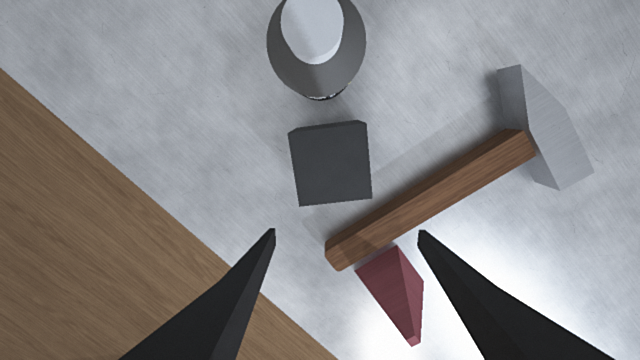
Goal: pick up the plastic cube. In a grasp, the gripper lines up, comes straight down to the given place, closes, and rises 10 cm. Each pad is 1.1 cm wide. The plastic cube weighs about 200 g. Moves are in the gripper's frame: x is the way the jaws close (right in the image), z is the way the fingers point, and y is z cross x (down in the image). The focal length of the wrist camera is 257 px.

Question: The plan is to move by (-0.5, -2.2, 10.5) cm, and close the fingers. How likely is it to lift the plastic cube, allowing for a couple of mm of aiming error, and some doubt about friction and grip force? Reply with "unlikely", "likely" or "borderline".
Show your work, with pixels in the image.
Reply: Open fingertips: (291, 159) and (375, 159)
Their height above the table: 2.6 cm
Way in: clear.
The fingers overlap it by 3.5 cm from their tips.
Width at the pads: 6.1 cm
Once gripped, the pads press on it about 5° from head-on.
Weight: about 200 g
Center of mass: (330, 159), 0.1 cm horizontally from the middle of where it's gripped
The pads can hold that.
Answer: likely

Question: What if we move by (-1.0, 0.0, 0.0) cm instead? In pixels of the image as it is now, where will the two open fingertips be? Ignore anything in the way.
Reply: (257, 235) and (399, 237)

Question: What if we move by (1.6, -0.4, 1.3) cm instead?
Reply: (307, 218) and (439, 219)

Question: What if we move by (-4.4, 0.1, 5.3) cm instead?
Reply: (230, 202) and (333, 203)

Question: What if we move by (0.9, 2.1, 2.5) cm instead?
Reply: (298, 247) and (416, 248)

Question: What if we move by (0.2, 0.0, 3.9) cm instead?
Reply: (289, 209) and (401, 210)

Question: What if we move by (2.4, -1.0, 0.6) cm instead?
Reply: (320, 214) and (461, 215)

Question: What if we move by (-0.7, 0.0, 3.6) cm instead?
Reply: (275, 210) and (389, 211)

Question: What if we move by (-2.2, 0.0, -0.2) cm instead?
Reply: (235, 236) and (377, 238)
